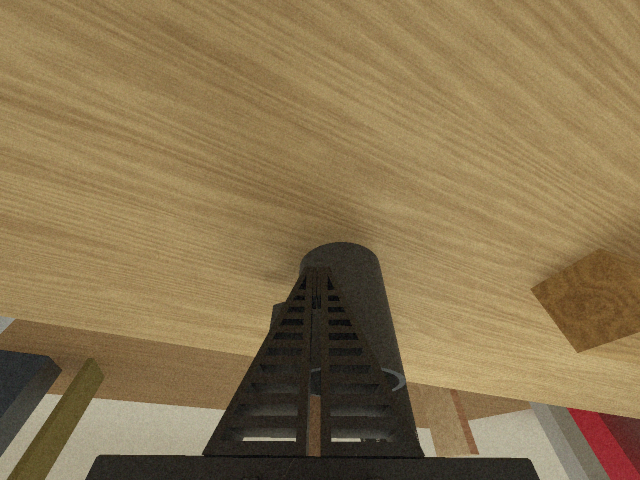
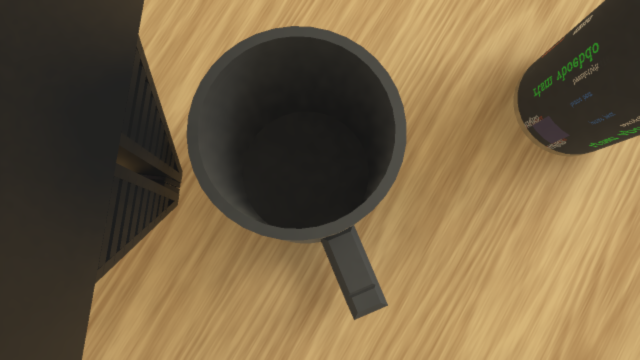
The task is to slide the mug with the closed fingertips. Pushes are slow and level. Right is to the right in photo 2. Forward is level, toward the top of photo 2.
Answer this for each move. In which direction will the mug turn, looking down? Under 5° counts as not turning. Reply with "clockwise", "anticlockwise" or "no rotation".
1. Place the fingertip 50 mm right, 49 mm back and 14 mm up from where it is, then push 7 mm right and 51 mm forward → no rotation
